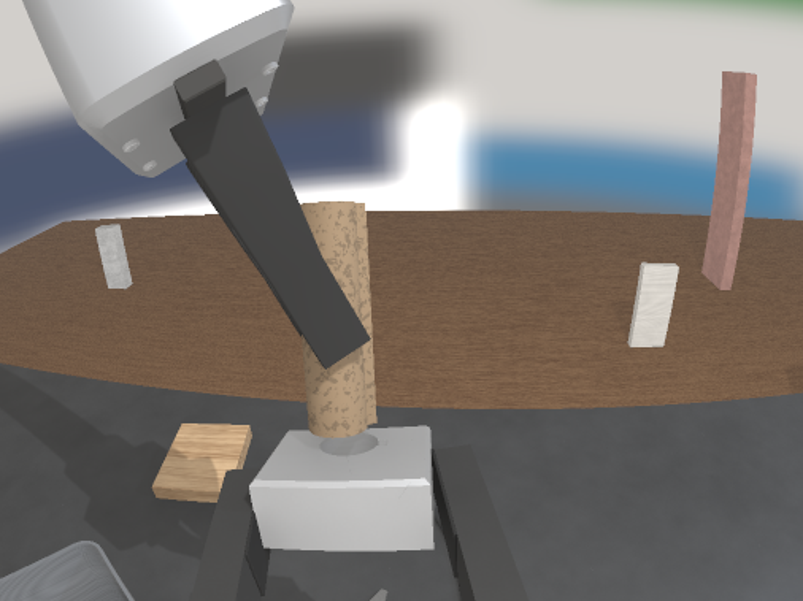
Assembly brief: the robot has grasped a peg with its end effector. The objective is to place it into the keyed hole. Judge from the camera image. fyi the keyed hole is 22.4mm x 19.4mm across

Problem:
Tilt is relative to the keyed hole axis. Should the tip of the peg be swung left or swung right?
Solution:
It should be swung right.

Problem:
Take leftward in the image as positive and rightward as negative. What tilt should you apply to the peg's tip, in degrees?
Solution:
-2°

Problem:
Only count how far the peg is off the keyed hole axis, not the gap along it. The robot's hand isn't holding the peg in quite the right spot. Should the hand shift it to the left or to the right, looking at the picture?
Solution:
It should shift it to the right.

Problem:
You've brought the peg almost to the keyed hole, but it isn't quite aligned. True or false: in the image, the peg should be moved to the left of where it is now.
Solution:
False

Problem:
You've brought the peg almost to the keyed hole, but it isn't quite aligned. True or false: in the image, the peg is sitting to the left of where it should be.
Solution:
True

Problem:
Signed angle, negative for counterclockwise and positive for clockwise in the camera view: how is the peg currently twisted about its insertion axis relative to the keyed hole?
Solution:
-28°
